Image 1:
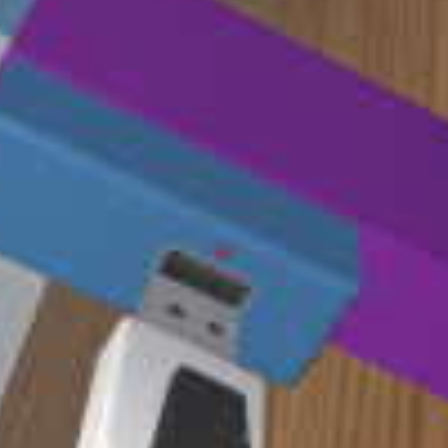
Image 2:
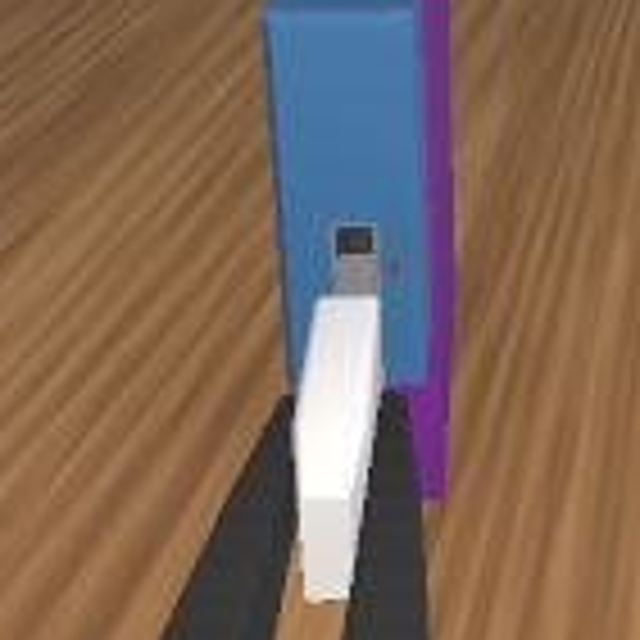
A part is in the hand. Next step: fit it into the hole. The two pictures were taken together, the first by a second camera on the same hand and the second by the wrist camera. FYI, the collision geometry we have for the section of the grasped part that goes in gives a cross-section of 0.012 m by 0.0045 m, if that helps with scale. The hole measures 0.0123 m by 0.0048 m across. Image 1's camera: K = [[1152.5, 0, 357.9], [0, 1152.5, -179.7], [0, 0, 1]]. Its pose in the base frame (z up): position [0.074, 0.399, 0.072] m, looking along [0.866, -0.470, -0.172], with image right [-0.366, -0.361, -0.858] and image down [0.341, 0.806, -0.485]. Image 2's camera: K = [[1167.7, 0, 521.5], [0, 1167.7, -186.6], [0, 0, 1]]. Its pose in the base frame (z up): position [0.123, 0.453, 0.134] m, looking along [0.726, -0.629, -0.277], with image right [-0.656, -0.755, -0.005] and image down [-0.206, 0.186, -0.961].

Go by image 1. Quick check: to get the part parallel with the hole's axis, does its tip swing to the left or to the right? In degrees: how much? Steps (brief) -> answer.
Tip at (190, 304)
10 mm back along its center line: (183, 358)
If it were straight, that would be at (182, 360)
The difference has a component of 1.0 px to the right
At about 8.45 px/mm, that's 1.0 / 8.45 = 0.1 mm
Its rear end leans asin(0.1 / 10) = 1° that way, so its tip points to the left
Answer: 1 degree right
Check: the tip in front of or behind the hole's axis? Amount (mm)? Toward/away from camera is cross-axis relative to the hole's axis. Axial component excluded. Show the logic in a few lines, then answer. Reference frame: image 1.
Image 1: tip at (190, 304), hole at (203, 281)
Image 2: tip at (359, 293), hole at (355, 267)
Let g be the gap along the axis, d the offset away from image 1's camera, and s the offset to the right in image 1
s ≈ -1.3 mm
In image 1 it looks 2.9 mm out along the axis: 0.6 g + 0.8 d + 0.01 s = 2.9
In image 2 it looks 1.0 mm across the axis (right is positive): -0.83 d + 0.56 s = 1.0
Solving: g = 7.6 mm, d = -2.1 mm
Answer: 2.1 mm in front
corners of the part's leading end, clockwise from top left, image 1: (156, 271), (240, 310), (222, 337), (139, 298)
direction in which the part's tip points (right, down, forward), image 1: [-0.06, -0.23, 0.97]
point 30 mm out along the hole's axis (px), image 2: (321, 449)
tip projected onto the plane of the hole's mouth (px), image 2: (366, 254)
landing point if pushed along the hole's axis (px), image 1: (195, 266)
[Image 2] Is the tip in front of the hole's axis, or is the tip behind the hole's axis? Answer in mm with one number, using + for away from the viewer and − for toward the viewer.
-2.3
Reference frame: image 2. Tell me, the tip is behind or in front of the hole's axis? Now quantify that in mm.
2.3 mm in front
